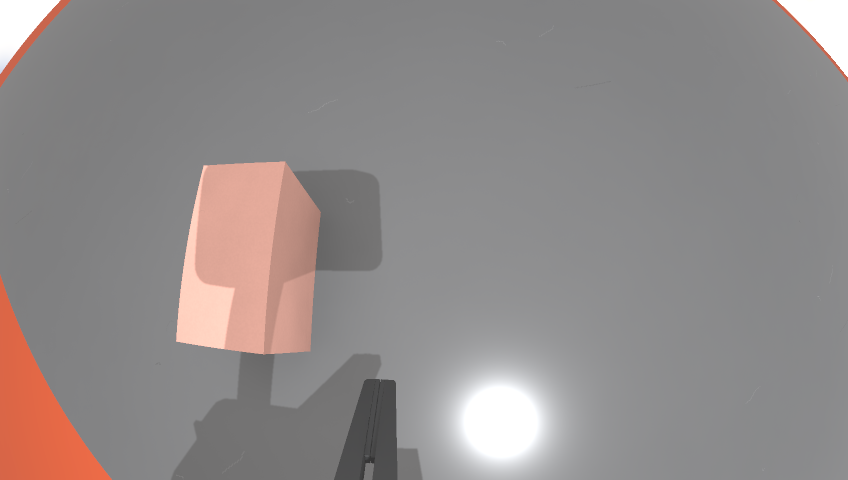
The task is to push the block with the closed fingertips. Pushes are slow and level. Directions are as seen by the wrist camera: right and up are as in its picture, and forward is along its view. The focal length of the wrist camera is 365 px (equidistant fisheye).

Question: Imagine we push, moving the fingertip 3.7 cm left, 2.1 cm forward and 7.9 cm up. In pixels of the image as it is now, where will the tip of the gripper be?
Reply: (301, 183)

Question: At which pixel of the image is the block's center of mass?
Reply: (256, 266)

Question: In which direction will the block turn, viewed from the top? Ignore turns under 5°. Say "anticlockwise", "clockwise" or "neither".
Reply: anticlockwise
